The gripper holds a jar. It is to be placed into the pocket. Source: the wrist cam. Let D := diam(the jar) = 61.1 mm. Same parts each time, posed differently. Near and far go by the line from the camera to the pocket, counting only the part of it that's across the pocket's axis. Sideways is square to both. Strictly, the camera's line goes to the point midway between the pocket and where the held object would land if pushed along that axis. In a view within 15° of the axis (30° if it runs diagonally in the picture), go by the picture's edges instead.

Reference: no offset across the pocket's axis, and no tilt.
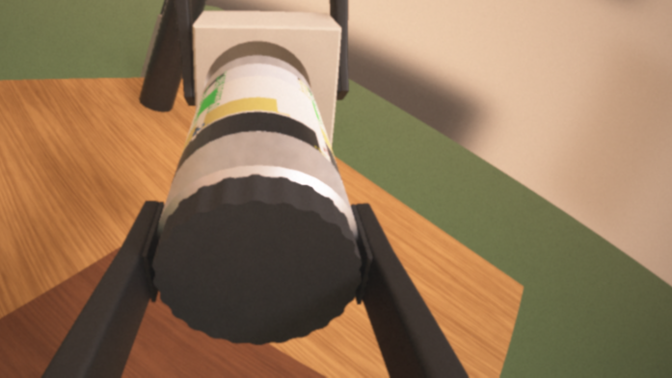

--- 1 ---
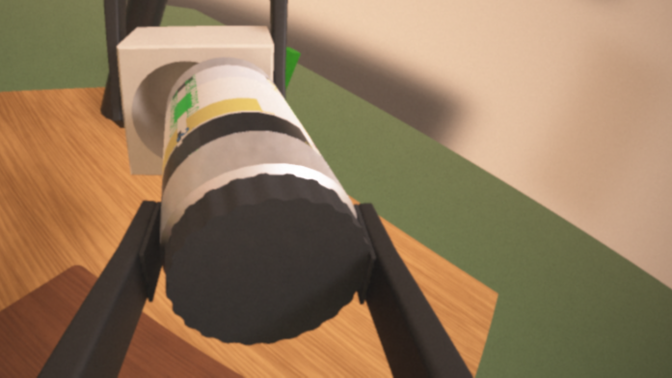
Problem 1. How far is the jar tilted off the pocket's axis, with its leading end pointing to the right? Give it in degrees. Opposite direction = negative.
-7

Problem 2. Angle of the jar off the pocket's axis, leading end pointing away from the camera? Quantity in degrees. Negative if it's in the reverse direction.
2
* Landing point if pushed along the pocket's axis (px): [223, 106]
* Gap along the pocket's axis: 8.1 mm

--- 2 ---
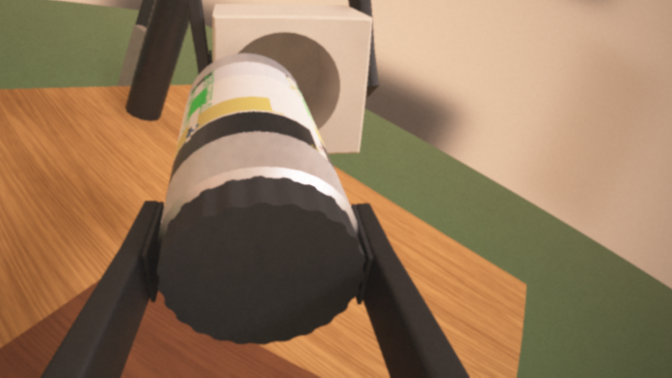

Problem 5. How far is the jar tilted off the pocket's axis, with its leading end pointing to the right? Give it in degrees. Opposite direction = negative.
1

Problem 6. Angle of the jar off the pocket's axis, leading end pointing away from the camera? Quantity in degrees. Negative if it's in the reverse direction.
-2
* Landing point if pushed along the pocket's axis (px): [244, 105]
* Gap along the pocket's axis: 3.4 mm

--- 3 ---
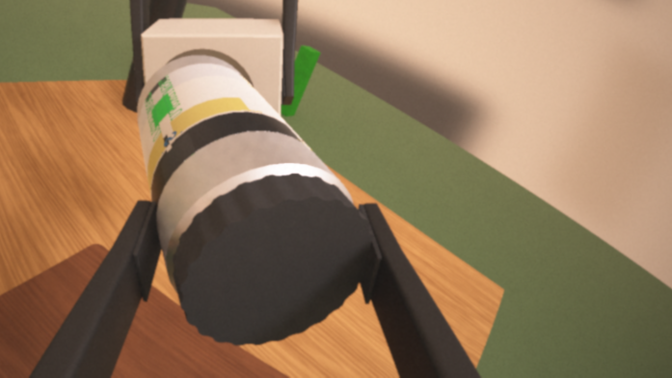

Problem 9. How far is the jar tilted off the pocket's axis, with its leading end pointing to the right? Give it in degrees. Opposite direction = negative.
-18
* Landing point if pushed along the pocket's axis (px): [203, 86]
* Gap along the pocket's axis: 37.1 mm

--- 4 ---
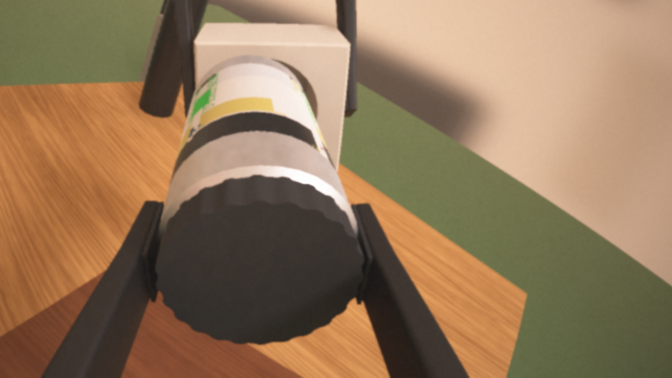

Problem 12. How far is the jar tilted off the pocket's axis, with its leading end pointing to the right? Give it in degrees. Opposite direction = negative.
-3

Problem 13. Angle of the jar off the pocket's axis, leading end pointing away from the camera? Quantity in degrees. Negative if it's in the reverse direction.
0
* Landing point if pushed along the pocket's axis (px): [249, 101]
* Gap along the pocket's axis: 11.0 mm

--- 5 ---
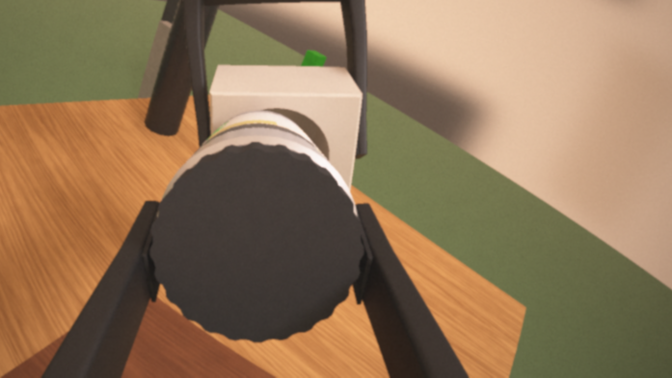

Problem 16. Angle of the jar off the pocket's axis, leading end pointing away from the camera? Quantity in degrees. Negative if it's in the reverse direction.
19
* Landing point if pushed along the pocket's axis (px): [259, 155]
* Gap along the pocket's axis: 10.8 mm

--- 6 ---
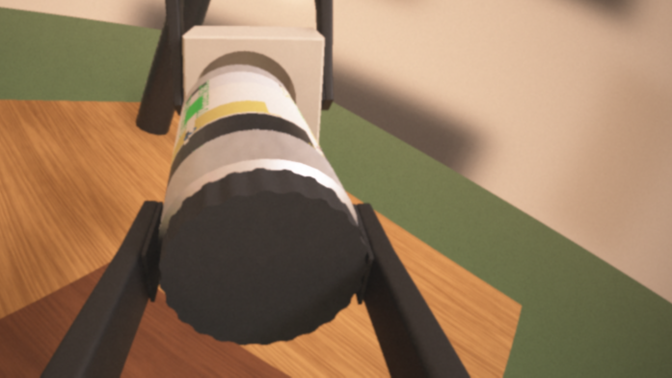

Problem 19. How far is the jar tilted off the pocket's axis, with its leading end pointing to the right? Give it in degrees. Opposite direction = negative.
-6

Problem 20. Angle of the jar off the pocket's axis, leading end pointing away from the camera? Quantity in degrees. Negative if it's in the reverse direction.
-1
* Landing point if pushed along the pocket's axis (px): [240, 101]
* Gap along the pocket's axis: 31.8 mm
